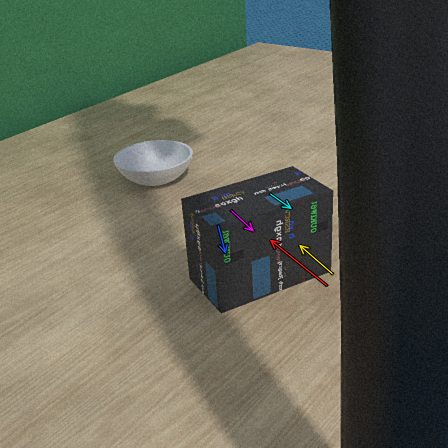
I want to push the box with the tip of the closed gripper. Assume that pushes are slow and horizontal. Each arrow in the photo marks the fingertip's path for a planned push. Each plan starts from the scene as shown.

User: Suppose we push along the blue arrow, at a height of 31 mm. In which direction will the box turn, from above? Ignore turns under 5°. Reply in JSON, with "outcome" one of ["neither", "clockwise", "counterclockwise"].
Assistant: {"outcome": "counterclockwise"}

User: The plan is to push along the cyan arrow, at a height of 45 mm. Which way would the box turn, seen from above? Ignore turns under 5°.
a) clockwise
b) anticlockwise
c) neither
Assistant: a
